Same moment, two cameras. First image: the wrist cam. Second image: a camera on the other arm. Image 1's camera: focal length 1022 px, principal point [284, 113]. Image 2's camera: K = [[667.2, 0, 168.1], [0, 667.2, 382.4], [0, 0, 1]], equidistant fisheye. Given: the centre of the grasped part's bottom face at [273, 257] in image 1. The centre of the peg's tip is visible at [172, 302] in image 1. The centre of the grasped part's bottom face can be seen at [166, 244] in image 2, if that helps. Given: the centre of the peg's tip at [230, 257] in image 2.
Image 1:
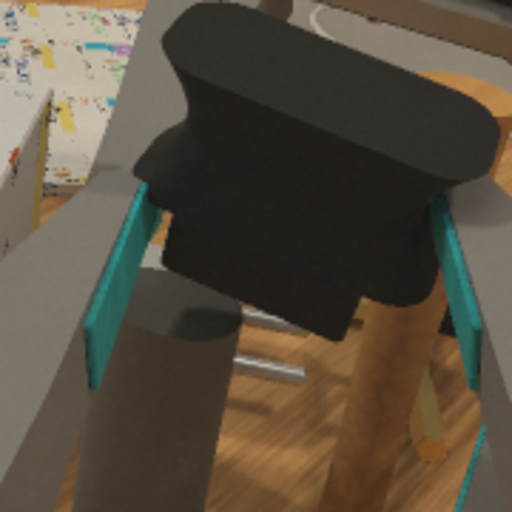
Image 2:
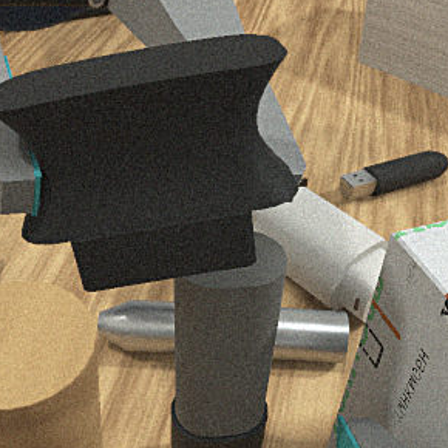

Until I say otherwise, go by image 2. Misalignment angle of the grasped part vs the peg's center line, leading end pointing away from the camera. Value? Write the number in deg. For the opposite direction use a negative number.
-10
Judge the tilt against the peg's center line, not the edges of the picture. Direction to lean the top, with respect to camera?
Toward the camera.
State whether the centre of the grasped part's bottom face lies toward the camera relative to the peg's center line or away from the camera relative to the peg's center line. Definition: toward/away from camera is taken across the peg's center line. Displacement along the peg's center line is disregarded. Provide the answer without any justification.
toward
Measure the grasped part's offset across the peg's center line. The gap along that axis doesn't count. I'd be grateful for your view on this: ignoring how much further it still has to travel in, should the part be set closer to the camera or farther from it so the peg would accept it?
farther
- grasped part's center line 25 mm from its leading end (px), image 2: [138, 97]
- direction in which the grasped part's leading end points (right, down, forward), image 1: [-0.25, 0.79, 0.56]
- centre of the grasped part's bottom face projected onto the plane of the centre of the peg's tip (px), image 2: [167, 282]
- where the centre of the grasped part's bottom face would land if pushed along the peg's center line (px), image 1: [262, 308]
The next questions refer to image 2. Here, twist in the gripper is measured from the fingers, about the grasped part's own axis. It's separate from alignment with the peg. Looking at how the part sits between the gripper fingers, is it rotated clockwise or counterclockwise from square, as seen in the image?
Clockwise
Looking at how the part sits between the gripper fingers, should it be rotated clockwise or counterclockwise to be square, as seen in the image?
Counterclockwise
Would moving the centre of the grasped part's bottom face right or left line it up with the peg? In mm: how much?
right, 10.8 mm
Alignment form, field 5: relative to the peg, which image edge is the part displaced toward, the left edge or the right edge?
Left edge
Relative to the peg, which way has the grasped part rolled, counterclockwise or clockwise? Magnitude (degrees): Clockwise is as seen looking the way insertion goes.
clockwise, 1°
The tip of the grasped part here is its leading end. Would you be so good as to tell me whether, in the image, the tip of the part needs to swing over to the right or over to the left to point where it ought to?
It needs to swing 9° over to the left.
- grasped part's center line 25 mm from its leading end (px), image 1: [322, 115]
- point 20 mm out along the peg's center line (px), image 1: [194, 175]
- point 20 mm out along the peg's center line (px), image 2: [236, 163]
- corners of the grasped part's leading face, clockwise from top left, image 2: [89, 227], [238, 202], [258, 266], [83, 295]
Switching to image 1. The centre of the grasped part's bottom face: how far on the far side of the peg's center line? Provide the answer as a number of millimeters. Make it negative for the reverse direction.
2.6
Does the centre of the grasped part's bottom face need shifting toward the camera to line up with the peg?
yes
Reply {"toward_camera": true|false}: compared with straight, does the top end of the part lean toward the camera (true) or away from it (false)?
{"toward_camera": true}
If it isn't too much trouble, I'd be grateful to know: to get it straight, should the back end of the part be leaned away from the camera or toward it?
Away
